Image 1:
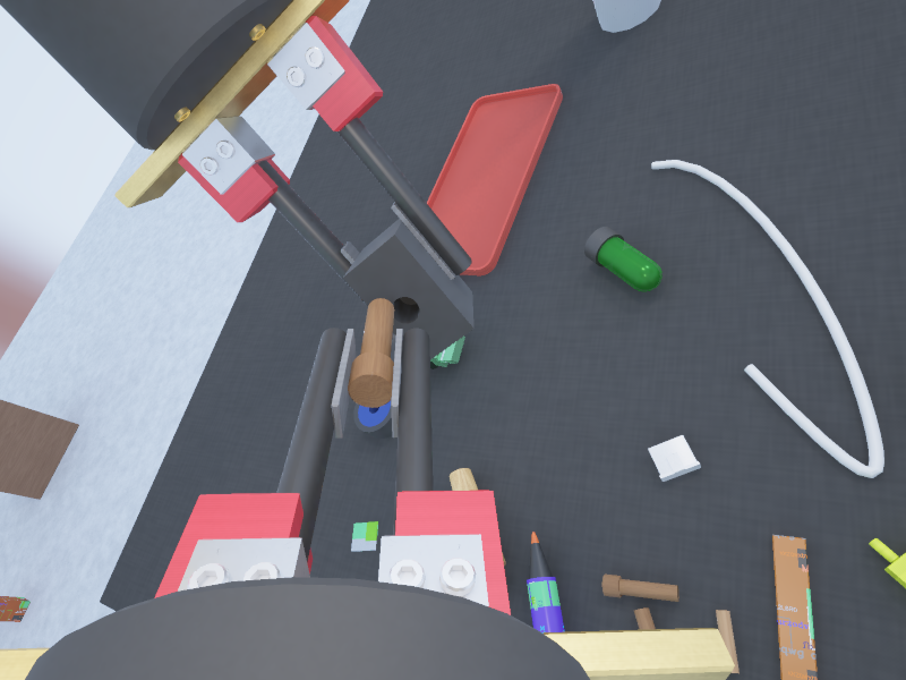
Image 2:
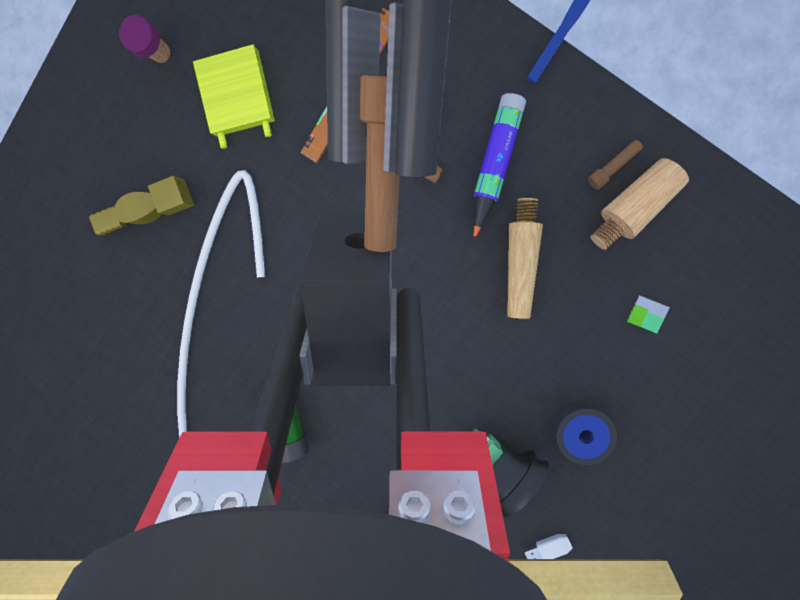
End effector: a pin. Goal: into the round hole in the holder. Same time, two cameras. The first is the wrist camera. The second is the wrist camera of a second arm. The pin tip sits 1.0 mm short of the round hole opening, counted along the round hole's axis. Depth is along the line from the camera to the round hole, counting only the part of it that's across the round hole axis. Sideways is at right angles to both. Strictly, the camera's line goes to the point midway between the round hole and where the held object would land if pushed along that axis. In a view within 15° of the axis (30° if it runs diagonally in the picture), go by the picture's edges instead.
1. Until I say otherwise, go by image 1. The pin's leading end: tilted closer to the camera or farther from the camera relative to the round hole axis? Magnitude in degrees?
8 degrees closer
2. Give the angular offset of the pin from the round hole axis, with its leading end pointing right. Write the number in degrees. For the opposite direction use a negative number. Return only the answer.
-7
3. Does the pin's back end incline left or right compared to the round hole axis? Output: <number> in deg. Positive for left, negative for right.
-7
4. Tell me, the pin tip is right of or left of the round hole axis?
left
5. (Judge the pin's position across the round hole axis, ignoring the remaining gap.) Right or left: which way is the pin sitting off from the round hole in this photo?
left
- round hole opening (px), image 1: (405, 310)
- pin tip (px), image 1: (381, 309)
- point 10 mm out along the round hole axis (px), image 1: (402, 321)
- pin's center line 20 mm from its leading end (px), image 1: (376, 343)
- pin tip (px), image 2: (380, 246)
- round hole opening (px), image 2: (360, 240)
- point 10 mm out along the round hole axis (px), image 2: (358, 208)
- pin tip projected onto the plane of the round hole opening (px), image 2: (380, 249)
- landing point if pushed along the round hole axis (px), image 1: (381, 308)
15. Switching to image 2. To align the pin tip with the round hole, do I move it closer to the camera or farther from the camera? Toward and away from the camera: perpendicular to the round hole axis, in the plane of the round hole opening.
farther
